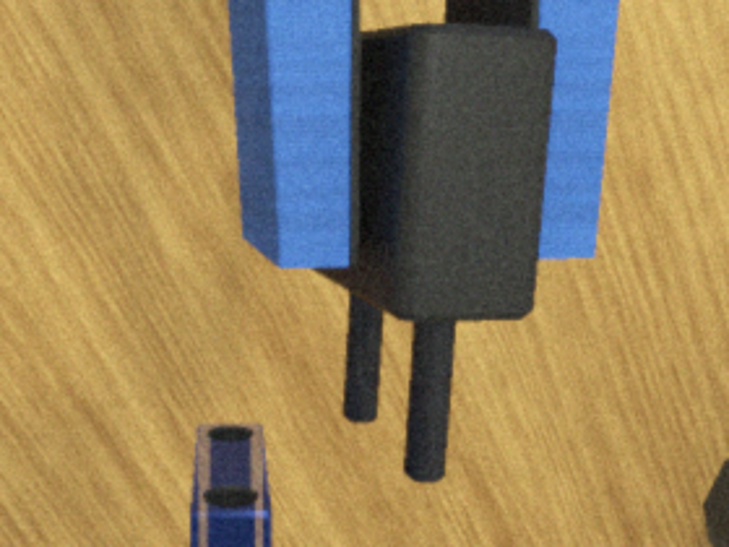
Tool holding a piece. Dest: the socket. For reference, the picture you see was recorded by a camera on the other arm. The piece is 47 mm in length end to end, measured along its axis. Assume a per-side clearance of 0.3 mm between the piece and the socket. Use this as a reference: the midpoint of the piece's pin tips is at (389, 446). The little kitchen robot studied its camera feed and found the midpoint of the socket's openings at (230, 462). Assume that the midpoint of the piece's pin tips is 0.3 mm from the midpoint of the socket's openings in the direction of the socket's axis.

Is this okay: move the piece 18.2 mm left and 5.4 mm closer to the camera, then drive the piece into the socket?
No. Tilt the piece's rear end 2.6 degrees left, pivoting on its tip. Roll it 13.3 degrees clockwise, as seen from its rear end. Then make that move, and push it straight in.
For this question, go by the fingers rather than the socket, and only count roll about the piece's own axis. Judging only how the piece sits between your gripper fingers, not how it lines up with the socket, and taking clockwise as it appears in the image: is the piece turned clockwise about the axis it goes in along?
No
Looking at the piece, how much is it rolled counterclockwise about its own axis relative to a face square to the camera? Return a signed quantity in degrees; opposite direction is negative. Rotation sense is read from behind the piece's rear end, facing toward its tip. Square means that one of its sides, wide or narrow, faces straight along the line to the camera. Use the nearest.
23.9
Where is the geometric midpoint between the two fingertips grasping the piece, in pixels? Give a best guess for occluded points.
(403, 246)
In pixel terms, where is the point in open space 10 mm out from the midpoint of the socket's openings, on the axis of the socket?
(229, 376)
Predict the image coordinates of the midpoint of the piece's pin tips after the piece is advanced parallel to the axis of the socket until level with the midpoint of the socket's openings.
(389, 448)
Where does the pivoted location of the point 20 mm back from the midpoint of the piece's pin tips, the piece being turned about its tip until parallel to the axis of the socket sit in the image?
(391, 277)
